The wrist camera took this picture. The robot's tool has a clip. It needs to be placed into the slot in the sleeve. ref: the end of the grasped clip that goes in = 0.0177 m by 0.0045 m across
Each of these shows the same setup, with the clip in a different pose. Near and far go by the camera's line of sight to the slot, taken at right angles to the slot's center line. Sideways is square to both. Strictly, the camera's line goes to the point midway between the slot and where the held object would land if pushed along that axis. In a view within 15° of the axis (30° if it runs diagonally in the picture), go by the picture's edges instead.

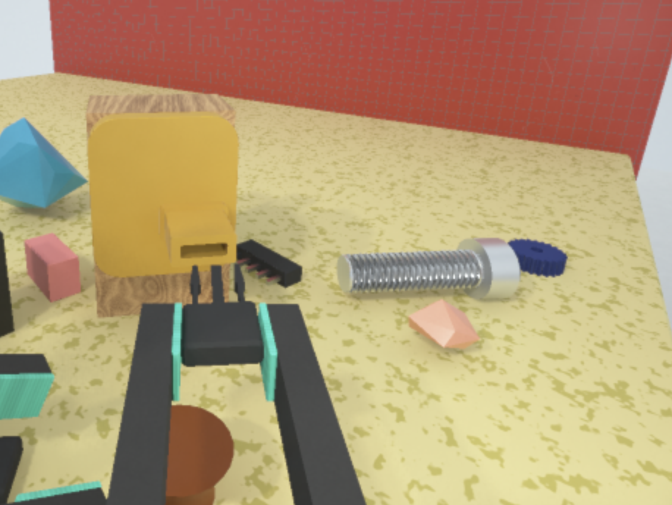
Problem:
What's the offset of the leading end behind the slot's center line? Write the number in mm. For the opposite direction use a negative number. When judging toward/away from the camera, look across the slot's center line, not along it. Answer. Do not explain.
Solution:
-5

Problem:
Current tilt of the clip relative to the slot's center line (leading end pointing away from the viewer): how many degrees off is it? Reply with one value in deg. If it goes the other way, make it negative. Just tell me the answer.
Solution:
3

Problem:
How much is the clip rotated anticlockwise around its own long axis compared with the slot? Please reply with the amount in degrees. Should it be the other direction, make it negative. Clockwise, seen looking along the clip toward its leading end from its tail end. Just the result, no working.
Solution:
3

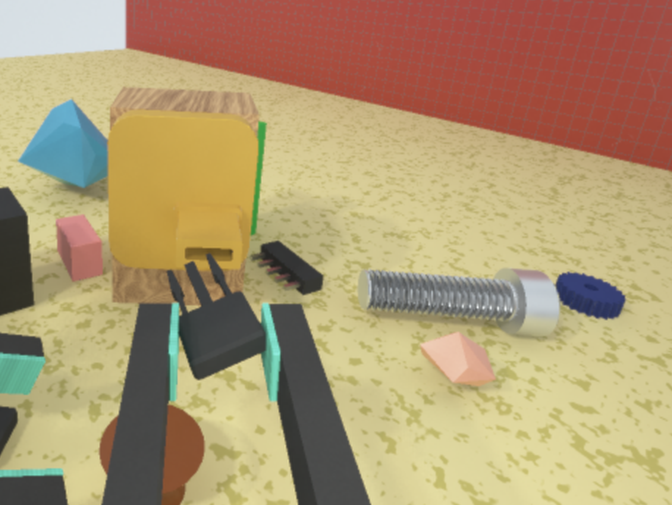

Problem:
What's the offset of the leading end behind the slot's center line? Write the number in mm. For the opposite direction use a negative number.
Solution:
-10

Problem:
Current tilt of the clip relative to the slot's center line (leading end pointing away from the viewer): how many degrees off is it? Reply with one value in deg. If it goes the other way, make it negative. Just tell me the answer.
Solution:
-1

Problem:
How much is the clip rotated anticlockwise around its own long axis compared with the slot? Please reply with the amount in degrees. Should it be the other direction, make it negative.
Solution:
19

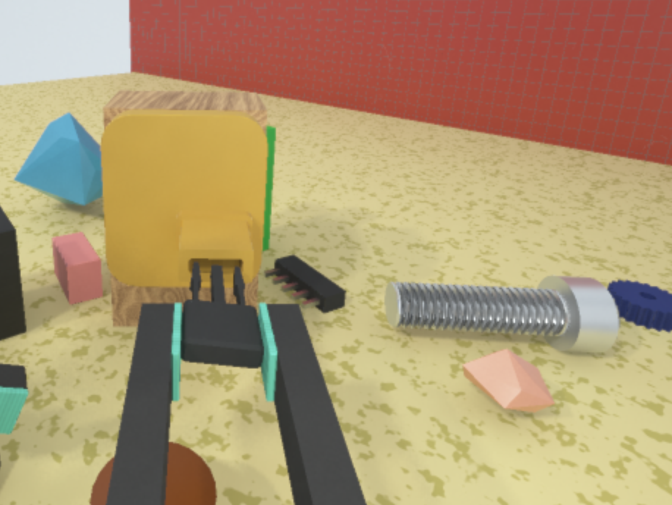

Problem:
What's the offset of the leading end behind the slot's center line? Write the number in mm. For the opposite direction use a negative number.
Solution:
0

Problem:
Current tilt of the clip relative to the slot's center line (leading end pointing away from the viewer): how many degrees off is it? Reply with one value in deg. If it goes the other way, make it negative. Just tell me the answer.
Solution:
0

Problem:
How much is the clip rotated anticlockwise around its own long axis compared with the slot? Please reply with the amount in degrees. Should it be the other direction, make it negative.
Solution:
-7

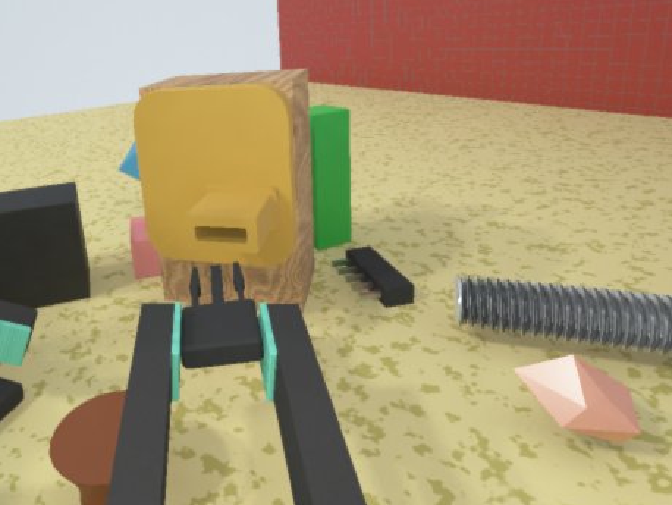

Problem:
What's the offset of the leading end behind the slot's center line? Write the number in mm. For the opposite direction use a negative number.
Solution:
9

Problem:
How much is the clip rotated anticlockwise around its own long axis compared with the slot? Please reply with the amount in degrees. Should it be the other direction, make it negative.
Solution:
2

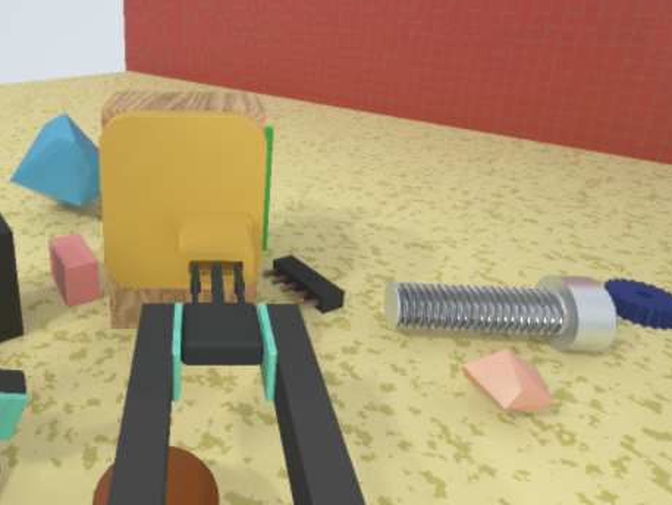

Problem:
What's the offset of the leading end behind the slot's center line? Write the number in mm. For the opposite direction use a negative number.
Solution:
0

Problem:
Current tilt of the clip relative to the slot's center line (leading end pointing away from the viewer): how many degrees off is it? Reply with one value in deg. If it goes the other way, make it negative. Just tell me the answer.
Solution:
0

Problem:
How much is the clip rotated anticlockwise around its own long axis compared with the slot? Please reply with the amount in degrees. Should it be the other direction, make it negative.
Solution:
0

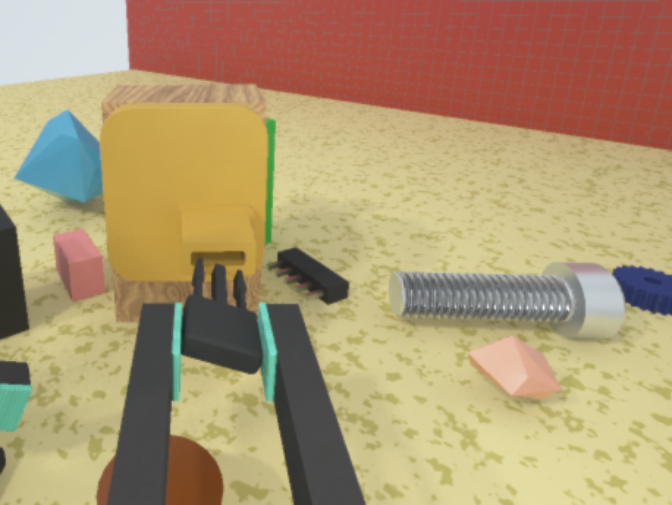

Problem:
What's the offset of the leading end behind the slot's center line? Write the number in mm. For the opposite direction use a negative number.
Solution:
3

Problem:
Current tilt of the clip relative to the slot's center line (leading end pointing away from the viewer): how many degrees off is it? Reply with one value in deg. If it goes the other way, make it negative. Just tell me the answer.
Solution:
0

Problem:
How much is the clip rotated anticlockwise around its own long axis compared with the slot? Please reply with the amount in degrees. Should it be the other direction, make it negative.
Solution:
-19

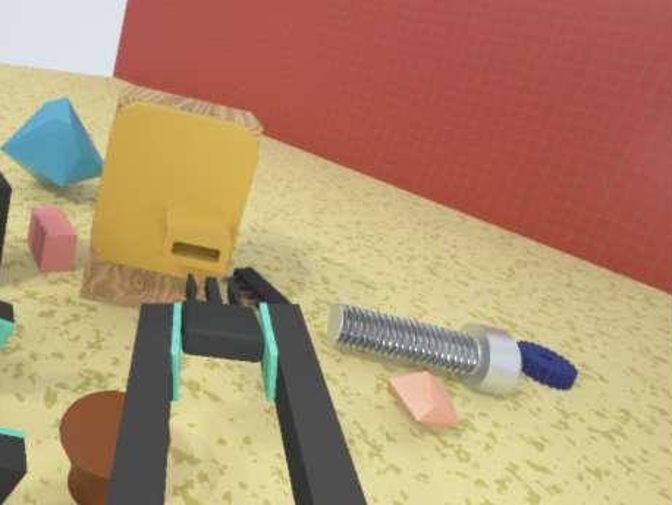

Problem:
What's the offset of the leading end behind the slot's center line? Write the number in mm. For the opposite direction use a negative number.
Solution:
1

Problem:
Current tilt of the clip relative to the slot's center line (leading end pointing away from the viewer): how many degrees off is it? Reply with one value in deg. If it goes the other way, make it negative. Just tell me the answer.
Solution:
6

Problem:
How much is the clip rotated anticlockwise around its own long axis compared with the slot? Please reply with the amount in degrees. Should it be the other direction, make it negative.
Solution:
4

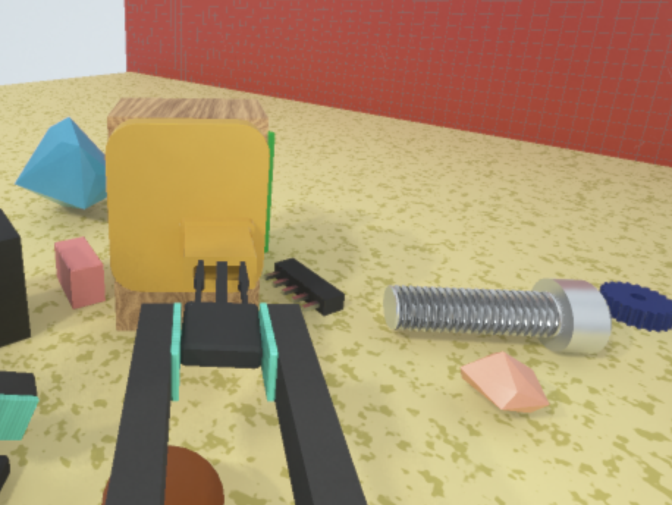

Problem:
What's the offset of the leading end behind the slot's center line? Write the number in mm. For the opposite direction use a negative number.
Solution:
-6

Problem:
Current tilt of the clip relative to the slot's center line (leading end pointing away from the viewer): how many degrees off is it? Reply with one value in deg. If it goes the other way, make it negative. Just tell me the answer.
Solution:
-3

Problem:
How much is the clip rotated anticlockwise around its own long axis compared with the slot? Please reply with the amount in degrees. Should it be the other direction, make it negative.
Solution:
0
